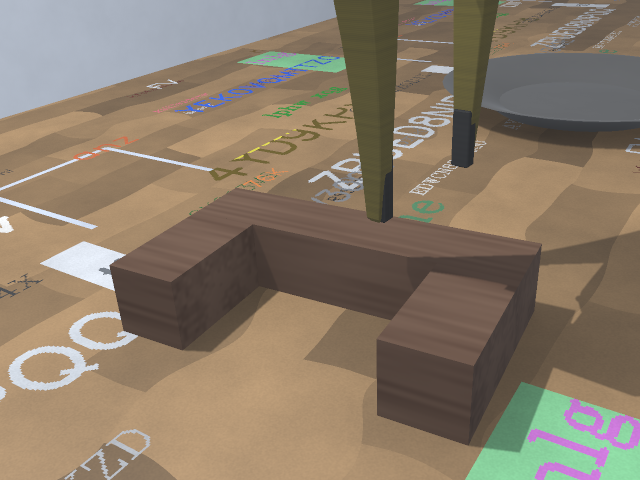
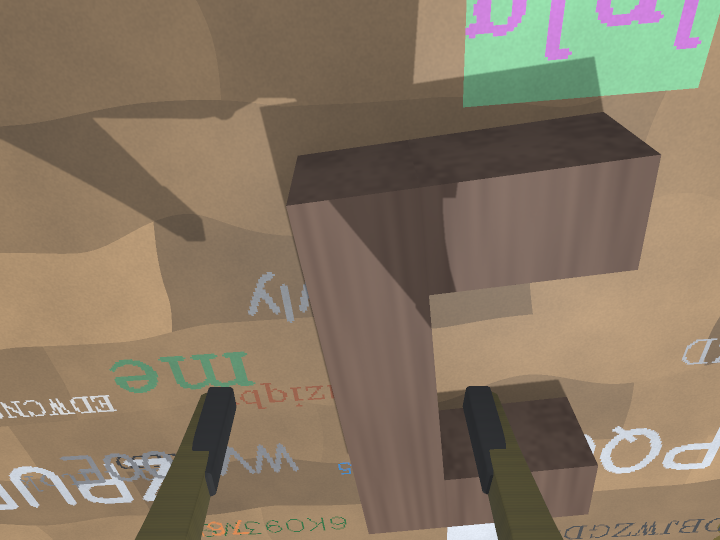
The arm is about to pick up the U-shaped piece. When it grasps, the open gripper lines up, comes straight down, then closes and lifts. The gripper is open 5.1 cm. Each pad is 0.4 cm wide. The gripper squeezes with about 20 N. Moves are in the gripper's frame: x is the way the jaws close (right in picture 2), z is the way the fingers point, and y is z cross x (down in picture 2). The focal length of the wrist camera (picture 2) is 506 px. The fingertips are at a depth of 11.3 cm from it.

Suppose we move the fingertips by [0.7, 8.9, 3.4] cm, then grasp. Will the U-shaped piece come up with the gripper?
No.

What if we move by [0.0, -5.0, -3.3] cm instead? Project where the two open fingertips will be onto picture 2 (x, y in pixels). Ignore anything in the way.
[124, 318] and [572, 318]

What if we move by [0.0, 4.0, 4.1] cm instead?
[273, 383] and [426, 383]
